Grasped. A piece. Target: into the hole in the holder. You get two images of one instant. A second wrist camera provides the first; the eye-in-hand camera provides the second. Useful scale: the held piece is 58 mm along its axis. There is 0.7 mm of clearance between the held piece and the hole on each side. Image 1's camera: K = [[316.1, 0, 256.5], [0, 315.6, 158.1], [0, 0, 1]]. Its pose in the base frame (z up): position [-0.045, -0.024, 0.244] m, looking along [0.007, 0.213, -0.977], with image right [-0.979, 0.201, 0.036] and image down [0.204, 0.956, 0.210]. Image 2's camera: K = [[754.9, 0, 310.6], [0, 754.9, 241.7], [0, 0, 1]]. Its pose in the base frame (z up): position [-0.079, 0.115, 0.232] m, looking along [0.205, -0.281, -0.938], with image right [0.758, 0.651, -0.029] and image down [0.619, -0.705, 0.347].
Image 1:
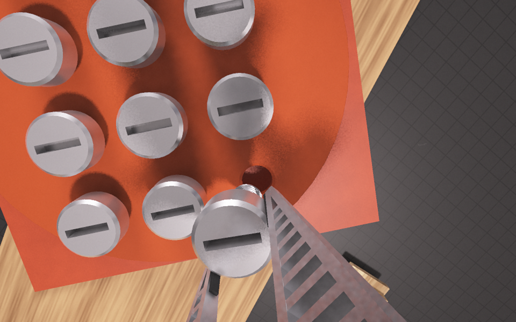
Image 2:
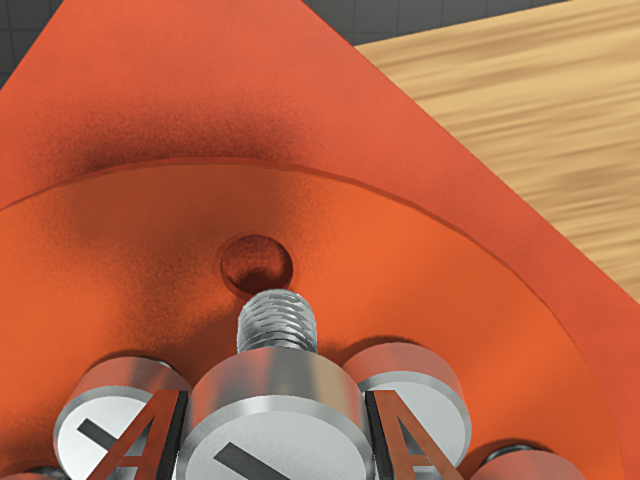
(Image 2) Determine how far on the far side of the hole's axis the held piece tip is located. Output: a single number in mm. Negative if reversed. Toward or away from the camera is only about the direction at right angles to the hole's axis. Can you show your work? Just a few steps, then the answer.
Image 2: leading end at (277, 320), hole at (255, 271)
Image 1: leading end at (246, 198), hole at (257, 181)
Let g be the gap along the axis, d the offset away from image 2's camera, and s the offset to the right in image 2
s ≈ 8.4 mm
In image 2 it looks 10.8 mm out along the axis: 0.4 g + 0.92 d - 0.04 s = 10.8
In image 1 it looks 10.1 mm out along the axis: 0.28 g - 0.8 d + 0.52 s = 10.1
Solving: g = 24.6 mm, d = 1.4 mm
Answer: 1.4
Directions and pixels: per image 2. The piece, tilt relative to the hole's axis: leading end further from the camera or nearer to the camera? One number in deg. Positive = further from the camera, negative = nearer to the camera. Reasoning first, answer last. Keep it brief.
If it were straight, the piece would be seen about 27° from end-on
It's seen about 32° from end-on
Its tail end leans 32 - 27 = 5° further from the camera, so its leading end points nearer to the camera
Answer: -5
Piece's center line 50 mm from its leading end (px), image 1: (235, 234)
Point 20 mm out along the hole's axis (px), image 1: (258, 189)
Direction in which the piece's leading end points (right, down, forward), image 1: [0.08, -0.20, 0.98]
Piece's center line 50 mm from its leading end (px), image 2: (276, 454)
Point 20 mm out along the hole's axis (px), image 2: (248, 301)
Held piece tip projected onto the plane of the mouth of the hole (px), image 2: (283, 282)
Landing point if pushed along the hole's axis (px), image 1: (246, 186)
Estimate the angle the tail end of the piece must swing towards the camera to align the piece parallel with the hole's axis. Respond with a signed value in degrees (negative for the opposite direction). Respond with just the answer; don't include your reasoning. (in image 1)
-1
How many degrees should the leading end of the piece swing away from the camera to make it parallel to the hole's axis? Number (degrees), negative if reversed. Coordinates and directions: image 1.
-1
